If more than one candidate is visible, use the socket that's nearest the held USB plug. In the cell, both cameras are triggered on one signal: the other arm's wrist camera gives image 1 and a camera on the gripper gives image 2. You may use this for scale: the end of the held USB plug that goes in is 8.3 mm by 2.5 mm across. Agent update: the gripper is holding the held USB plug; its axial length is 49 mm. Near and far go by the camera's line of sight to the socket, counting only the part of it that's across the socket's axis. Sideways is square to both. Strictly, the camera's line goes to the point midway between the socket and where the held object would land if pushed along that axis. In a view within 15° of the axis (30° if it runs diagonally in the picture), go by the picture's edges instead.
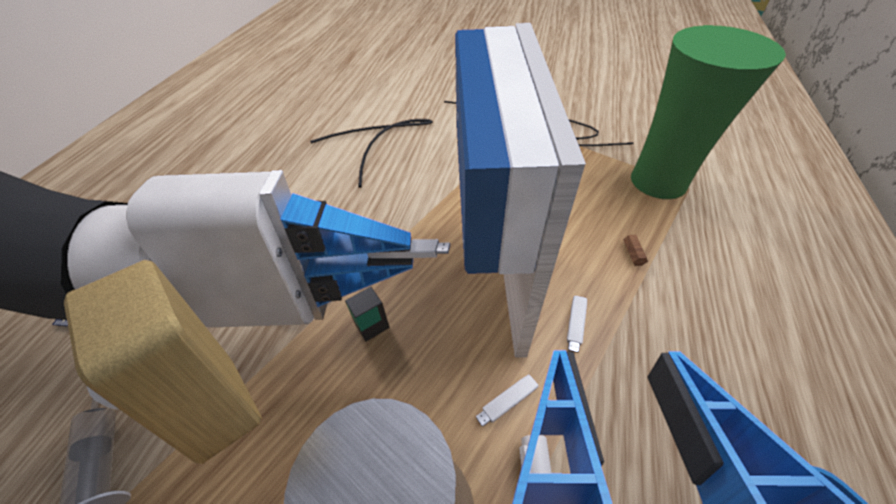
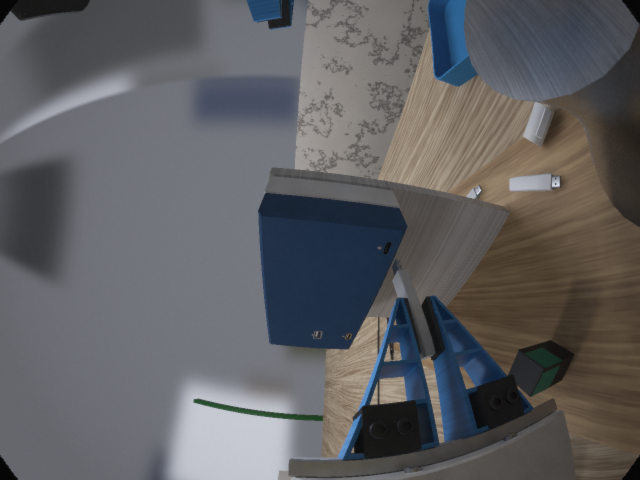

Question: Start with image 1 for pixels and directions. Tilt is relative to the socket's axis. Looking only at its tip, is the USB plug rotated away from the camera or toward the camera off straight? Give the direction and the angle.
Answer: Toward the camera, 13.7°

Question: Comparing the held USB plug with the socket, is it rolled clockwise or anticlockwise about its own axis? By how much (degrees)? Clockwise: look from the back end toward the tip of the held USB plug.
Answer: Anticlockwise, 6.9°

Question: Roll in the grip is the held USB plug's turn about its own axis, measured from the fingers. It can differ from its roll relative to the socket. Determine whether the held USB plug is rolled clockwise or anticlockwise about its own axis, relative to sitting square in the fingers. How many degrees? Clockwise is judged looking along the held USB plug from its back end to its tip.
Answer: Clockwise, 0.8°

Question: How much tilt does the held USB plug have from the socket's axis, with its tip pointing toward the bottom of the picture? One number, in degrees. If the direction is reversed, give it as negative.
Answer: 1.0

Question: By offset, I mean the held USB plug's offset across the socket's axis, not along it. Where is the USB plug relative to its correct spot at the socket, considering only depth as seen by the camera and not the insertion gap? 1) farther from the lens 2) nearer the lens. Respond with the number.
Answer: 1
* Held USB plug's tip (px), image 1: (449, 248)
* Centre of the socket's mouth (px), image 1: (463, 246)
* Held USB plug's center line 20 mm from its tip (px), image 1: (415, 248)
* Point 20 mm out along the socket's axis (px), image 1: (427, 247)
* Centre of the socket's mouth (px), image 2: (387, 248)
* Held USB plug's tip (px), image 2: (395, 262)
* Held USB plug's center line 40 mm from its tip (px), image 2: (421, 339)
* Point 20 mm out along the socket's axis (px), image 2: (395, 277)
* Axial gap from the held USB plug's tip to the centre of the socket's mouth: 8 mm
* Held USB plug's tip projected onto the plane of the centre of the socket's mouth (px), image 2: (392, 252)
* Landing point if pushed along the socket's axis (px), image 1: (463, 247)

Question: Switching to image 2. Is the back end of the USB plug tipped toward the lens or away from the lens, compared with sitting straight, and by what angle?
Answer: Away from the lens, 13.2°

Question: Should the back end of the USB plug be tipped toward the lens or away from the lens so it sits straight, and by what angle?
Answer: Toward the lens, 13.2°
